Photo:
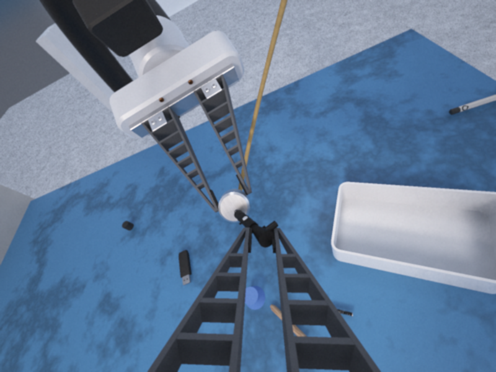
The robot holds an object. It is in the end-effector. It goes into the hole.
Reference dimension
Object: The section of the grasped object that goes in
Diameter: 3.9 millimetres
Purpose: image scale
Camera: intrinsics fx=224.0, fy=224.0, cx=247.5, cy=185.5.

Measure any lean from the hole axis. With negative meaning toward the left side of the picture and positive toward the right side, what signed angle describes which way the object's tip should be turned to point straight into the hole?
+20°
